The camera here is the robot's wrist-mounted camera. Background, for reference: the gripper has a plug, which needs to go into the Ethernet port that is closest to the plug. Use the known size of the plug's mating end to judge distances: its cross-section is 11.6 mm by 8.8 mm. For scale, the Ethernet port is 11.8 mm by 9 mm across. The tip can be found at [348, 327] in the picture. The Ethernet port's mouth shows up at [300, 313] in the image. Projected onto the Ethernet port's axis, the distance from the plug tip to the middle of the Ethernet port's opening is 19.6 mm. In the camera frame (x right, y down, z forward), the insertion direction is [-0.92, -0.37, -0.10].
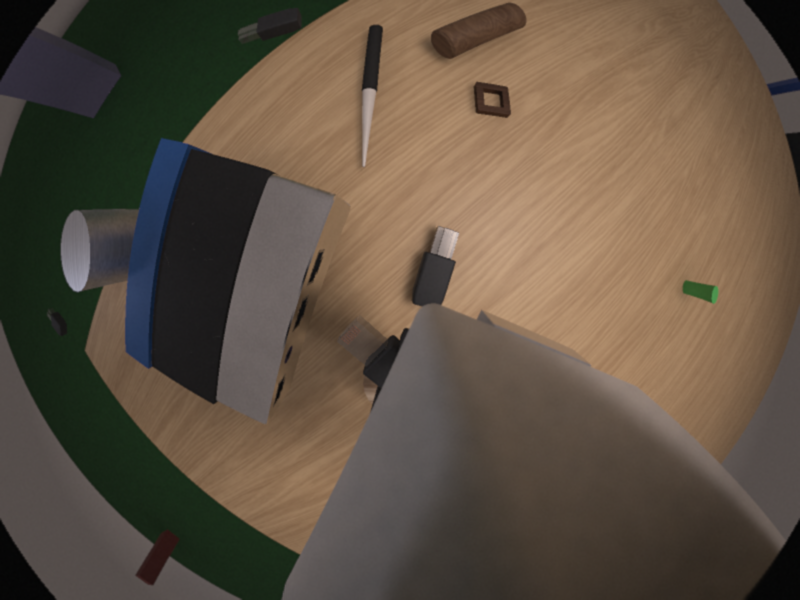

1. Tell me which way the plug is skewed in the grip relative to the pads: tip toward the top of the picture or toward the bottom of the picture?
up
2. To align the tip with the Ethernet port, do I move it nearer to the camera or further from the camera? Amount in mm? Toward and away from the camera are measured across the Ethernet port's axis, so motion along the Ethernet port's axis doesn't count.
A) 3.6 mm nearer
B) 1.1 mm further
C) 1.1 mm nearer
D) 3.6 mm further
D
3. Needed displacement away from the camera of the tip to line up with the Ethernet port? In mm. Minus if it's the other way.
3.6
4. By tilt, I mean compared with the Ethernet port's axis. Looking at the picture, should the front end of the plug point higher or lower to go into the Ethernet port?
lower
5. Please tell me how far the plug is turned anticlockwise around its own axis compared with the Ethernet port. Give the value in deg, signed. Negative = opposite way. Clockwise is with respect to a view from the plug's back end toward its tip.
4
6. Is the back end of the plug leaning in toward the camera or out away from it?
away
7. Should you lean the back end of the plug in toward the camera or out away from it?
toward
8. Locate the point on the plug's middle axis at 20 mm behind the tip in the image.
[387, 361]
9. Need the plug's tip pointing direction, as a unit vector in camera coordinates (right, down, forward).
[-0.73, -0.67, -0.16]
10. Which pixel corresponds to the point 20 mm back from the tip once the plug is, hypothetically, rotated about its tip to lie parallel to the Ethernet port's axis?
[397, 346]
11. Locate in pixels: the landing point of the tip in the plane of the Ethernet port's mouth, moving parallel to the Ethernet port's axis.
[300, 308]
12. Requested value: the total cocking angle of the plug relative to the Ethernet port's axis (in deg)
21°
